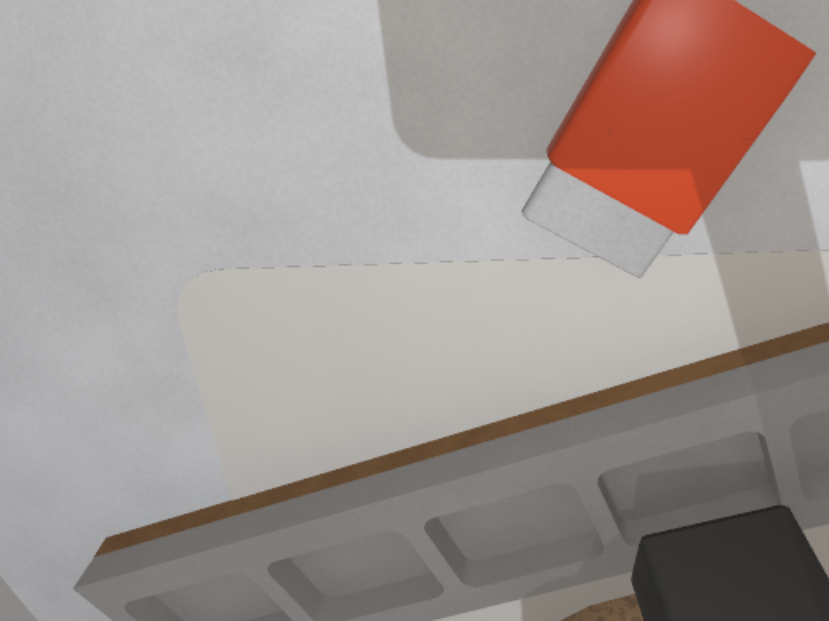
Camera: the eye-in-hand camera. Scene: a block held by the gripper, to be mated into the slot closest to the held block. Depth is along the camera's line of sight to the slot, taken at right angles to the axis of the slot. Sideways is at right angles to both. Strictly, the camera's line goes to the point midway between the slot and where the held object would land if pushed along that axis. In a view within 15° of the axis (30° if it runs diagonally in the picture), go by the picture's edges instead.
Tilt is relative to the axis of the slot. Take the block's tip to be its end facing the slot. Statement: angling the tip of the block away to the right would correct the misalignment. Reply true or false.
true

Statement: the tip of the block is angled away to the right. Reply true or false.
false

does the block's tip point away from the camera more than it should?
no

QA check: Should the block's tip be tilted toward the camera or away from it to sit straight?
The tip should be tilted 15° away from the camera.

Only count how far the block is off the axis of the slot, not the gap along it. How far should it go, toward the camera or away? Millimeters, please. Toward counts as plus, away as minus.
+5.6 mm

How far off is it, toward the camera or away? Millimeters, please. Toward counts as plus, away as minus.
-5.6 mm
